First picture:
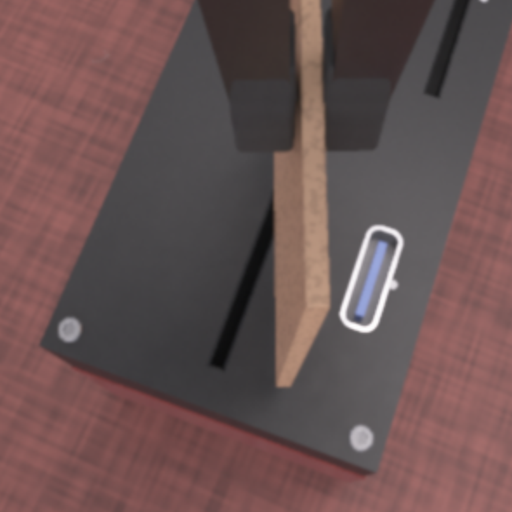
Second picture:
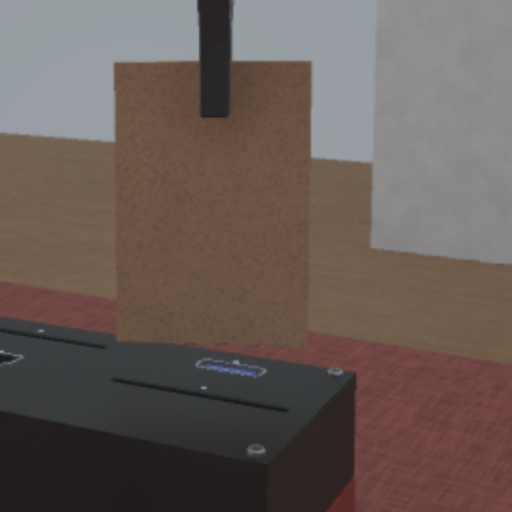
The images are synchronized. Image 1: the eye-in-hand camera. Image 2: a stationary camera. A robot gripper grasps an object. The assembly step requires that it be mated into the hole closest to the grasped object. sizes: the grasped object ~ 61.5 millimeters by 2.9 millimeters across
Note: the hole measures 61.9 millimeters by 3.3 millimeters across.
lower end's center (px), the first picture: (281, 240)
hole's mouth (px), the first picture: (264, 239)
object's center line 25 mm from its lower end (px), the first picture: (287, 209)
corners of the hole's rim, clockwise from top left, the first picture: (301, 122), (313, 126), (222, 369), (209, 364)
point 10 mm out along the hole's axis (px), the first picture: (263, 228)
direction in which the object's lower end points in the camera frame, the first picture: [-0.07, 0.38, 0.92]
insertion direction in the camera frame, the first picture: [-0.02, 0.38, 0.92]
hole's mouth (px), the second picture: (197, 393)
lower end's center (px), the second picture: (211, 343)
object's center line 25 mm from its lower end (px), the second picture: (211, 267)
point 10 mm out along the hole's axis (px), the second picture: (196, 364)
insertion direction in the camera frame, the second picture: [0.02, 0.98, 0.20]
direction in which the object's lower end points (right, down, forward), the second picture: [0.01, 0.99, 0.15]
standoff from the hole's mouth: 15.8 mm
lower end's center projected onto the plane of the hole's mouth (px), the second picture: (211, 389)
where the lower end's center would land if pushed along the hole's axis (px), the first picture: (281, 257)
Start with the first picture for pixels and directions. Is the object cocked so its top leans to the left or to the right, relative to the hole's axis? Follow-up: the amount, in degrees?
3 deg right
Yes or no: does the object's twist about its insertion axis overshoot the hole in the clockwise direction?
No
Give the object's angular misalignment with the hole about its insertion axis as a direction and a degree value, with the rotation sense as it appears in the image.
anticlockwise 21 deg
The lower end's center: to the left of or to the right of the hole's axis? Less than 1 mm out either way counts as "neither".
right
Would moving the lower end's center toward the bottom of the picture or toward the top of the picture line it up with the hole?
up
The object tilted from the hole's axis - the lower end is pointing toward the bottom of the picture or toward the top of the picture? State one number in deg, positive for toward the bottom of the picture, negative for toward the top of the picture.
0
